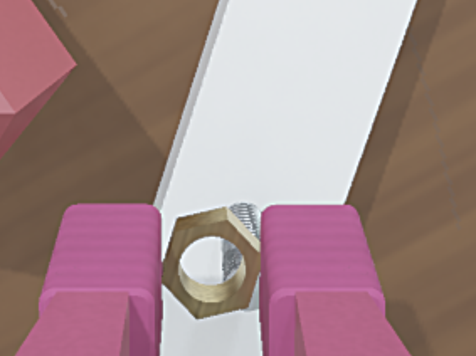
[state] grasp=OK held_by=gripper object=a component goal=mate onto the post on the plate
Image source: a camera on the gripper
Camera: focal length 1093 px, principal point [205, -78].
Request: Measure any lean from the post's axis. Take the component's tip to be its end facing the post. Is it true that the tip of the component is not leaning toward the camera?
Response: Yes
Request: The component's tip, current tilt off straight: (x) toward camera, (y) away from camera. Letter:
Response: y
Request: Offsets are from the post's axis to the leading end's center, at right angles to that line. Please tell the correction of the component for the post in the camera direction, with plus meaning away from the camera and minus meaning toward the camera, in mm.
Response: +8.5 mm
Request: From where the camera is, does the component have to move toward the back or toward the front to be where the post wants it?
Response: back
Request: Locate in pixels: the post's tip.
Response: [248, 289]
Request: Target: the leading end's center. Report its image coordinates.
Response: [210, 253]
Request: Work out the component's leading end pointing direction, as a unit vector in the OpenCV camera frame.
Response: [-0.02, -0.03, 1.00]
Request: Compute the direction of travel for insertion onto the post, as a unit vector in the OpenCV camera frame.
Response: [0.00, -0.18, 0.98]
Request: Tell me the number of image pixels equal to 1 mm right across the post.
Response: 8.6
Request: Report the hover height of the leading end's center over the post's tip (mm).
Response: 7.2
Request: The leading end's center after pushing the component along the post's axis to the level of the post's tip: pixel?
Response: [210, 223]
